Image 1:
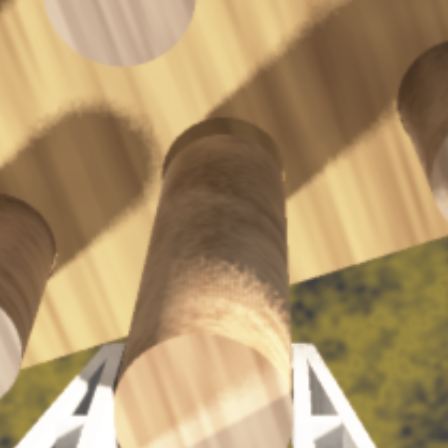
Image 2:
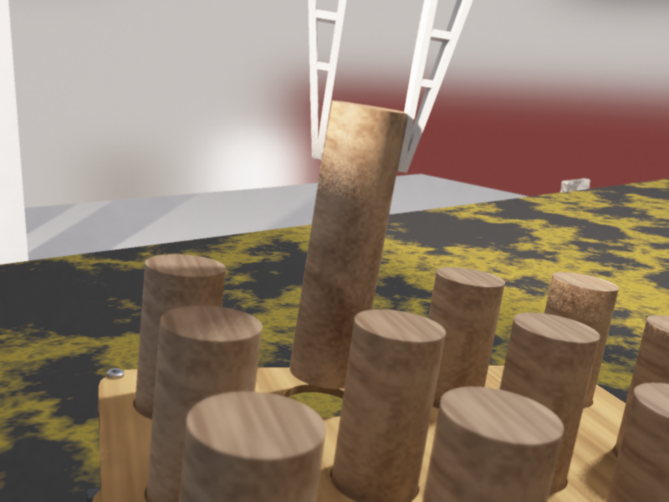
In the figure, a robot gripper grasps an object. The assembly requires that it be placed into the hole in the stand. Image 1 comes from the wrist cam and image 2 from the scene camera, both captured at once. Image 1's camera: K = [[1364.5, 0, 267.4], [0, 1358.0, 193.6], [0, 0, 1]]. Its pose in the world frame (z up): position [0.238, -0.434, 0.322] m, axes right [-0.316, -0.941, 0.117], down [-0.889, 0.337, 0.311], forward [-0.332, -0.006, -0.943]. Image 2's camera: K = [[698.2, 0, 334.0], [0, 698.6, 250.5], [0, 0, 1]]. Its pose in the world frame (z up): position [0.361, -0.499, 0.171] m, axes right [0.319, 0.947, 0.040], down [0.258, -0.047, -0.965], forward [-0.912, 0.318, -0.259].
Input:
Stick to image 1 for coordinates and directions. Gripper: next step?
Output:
It's lined up and straight, so guide it straight in.
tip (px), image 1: [223, 193]
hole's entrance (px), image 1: [224, 176]
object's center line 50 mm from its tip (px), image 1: [214, 295]
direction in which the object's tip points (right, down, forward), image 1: [0.00, -0.33, 0.94]
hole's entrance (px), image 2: [320, 399]
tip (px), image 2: [324, 372]
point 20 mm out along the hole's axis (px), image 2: [328, 345]
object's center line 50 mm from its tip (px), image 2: [348, 231]
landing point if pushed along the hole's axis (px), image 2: [320, 399]
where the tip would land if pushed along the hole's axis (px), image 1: [224, 176]
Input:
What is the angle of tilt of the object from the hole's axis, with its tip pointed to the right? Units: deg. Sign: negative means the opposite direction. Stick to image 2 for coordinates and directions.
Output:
-1
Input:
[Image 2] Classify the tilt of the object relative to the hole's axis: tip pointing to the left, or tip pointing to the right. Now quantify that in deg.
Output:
left, 1°
